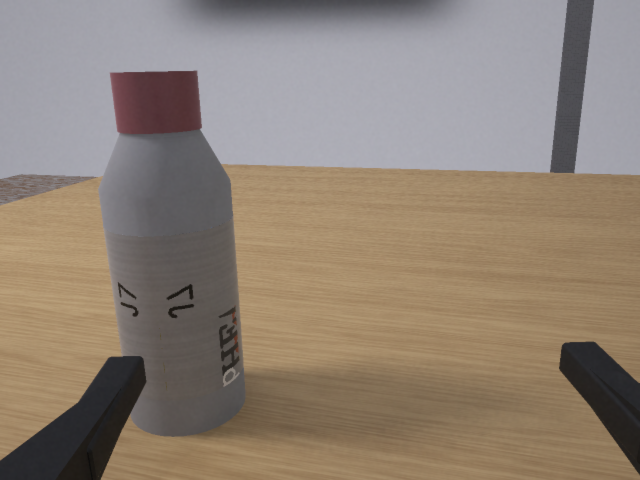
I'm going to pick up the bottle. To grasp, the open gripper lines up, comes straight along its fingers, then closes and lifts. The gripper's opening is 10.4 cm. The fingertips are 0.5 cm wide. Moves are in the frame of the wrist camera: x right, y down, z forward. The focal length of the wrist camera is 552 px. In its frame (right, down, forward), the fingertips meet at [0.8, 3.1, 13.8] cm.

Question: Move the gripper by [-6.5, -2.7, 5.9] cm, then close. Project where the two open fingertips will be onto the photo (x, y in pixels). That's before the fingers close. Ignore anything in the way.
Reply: [16, 255] and [308, 246]

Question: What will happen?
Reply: It's held firmly, and lifts cleanly.

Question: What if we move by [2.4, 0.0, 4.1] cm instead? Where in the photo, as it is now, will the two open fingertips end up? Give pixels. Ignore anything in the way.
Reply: [260, 339] and [579, 330]

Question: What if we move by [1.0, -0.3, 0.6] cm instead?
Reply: [191, 352] and [586, 340]

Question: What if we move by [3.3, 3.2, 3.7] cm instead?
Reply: [286, 443] and [612, 432]

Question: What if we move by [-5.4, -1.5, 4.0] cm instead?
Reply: [16, 294] and [339, 284]

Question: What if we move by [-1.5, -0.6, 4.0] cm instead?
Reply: [136, 322] and [458, 312]

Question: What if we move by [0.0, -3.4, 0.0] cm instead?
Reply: [145, 232] and [559, 220]

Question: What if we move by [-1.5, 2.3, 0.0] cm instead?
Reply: [84, 463] and [499, 449]

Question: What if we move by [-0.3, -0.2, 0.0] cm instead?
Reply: [131, 363] and [545, 350]
